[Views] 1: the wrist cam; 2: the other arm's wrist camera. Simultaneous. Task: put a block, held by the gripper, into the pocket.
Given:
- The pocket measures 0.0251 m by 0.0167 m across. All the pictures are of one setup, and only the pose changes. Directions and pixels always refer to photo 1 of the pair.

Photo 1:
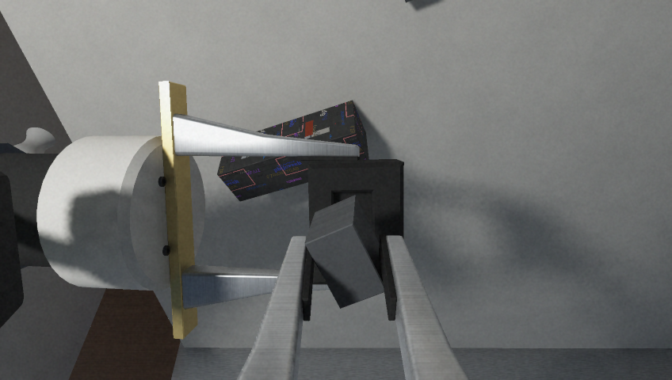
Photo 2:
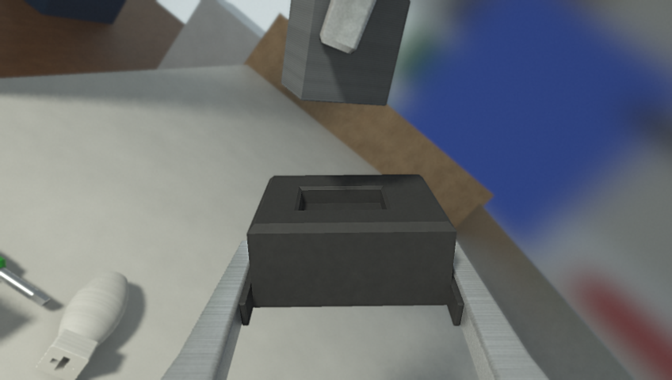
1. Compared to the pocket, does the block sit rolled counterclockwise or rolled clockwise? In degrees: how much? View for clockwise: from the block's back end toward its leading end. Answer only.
counterclockwise, 24 deg
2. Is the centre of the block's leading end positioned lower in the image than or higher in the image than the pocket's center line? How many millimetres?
higher, 2 mm
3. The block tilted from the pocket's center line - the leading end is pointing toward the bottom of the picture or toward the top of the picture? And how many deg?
up, 10 deg
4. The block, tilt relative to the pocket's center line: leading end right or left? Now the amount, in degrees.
right, 4 deg
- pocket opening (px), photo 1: (353, 220)
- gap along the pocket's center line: 30 mm

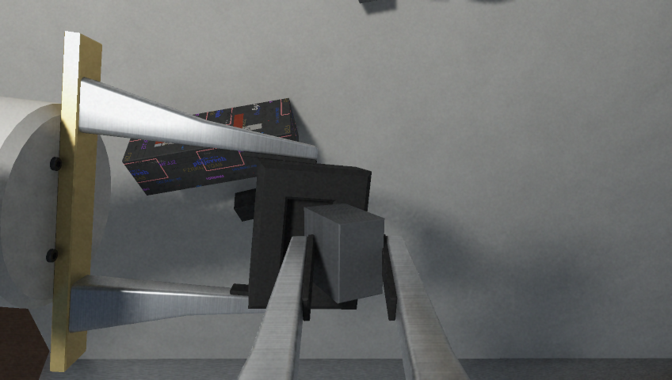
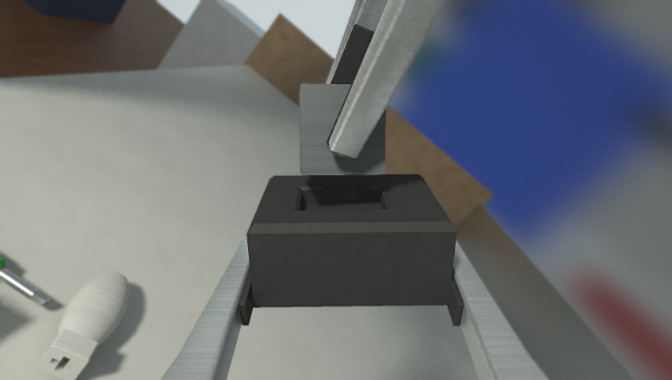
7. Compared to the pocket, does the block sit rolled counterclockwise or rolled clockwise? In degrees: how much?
counterclockwise, 6 deg
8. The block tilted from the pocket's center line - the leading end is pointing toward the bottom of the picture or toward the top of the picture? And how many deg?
up, 2 deg
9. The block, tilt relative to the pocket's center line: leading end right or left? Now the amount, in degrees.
left, 15 deg
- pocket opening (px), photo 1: (307, 234)
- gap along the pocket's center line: 5 mm

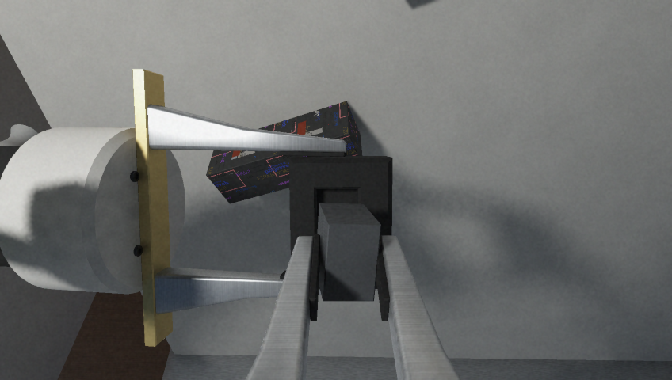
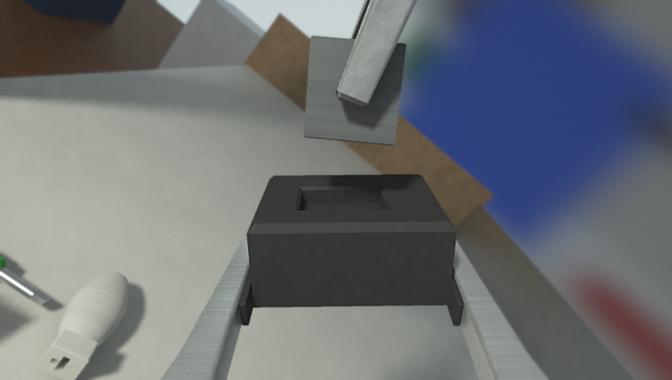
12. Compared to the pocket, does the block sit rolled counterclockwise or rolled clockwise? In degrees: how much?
clockwise, 4 deg
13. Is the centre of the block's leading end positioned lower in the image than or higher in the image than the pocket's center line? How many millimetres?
lower, 2 mm
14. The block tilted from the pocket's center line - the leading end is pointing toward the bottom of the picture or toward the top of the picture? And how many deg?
up, 5 deg
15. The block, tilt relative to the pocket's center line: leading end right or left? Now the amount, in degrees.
left, 8 deg
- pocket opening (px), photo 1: (337, 220)
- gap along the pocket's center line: 18 mm

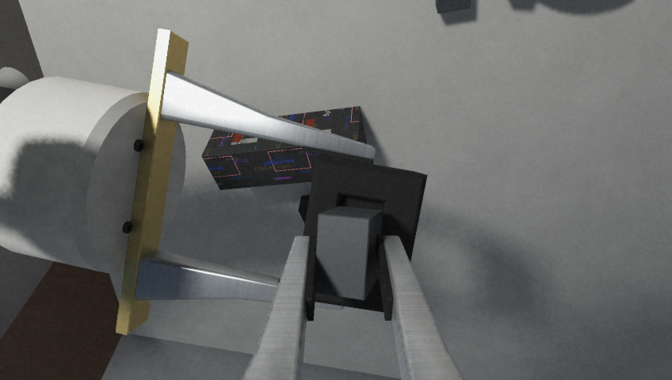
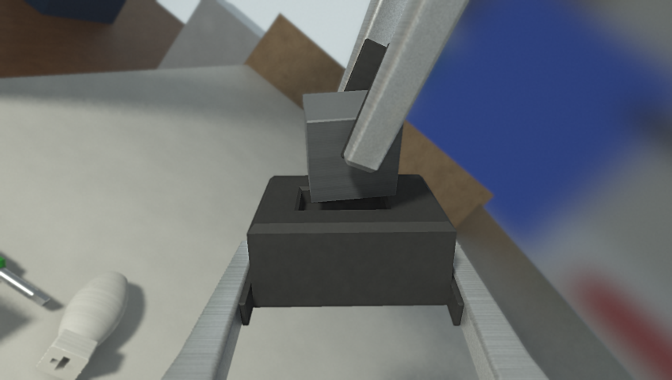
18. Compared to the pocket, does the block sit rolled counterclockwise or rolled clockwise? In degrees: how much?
counterclockwise, 6 deg
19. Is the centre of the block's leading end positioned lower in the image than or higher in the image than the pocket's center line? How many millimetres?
lower, 2 mm
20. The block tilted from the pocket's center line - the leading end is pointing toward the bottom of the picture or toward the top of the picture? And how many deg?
down, 3 deg
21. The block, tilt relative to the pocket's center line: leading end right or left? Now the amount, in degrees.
right, 17 deg
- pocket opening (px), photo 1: (356, 232)
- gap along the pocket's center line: 4 mm
